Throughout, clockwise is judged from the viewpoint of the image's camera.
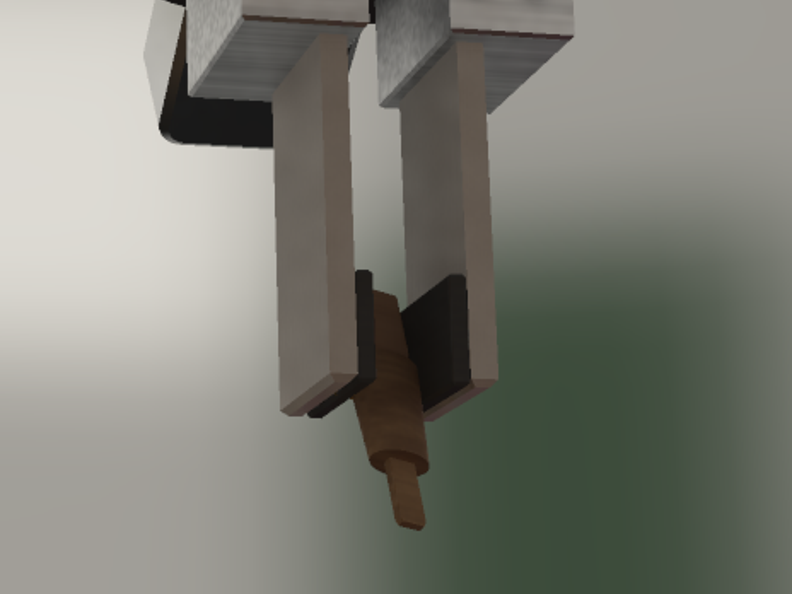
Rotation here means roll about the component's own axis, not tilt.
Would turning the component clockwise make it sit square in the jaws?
no
